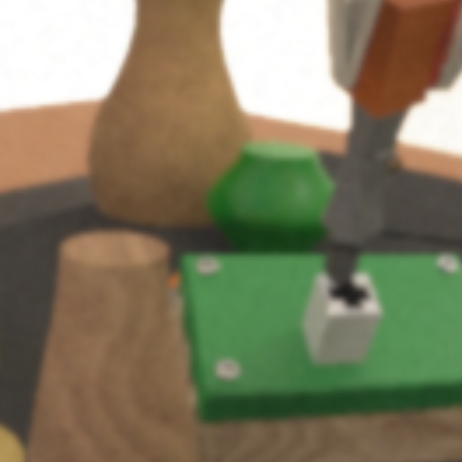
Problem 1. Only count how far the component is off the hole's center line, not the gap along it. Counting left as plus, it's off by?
3.5 mm
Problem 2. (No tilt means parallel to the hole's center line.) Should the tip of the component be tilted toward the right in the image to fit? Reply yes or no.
no
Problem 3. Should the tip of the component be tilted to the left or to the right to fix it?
The tip should be tilted to the left.
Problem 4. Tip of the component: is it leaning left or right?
Right.
